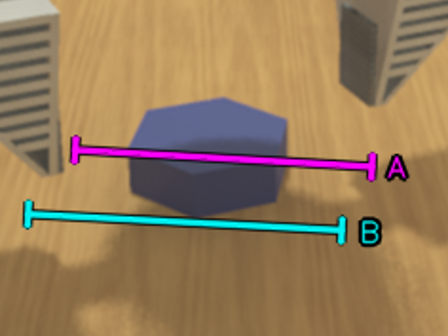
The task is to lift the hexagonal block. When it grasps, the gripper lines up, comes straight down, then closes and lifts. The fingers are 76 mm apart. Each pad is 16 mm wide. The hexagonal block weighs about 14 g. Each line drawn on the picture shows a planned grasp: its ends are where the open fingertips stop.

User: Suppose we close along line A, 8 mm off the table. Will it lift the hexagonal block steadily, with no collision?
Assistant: Yes.
